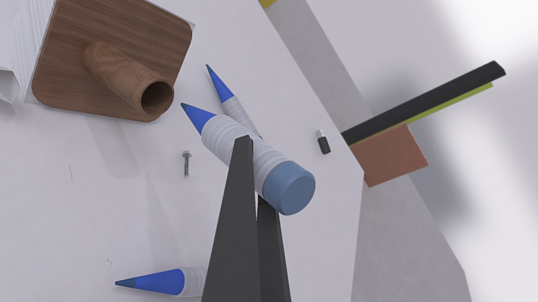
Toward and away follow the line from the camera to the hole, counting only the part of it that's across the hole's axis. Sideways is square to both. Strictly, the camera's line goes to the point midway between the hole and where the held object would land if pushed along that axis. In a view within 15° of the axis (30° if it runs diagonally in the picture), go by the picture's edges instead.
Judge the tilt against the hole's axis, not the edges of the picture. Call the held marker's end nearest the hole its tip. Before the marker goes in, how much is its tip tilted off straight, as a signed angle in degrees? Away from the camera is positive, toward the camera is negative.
+13.1°
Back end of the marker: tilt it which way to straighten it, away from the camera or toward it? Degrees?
Away from the camera, 13.1°
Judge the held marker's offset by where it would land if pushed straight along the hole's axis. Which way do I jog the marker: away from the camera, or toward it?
toward
